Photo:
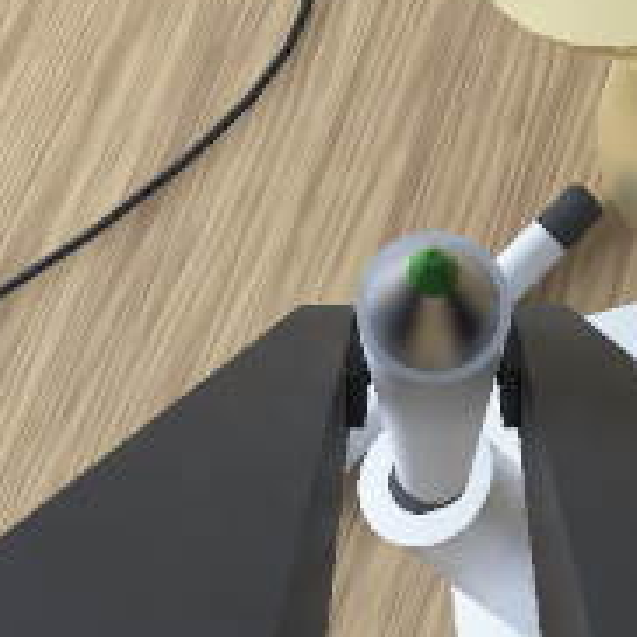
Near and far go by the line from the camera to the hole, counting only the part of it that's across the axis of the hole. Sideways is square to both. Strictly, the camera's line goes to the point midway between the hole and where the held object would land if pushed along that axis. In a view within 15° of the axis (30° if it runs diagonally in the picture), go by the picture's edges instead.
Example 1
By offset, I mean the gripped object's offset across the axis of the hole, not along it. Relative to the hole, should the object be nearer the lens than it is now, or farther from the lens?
Farther
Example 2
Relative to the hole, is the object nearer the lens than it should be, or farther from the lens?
Nearer
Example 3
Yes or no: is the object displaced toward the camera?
Yes
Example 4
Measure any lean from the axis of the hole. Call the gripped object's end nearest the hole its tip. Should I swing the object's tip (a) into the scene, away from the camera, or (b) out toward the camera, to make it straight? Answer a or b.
b
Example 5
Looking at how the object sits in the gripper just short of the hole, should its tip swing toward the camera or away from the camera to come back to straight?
Its tip should swing 28° toward the camera.
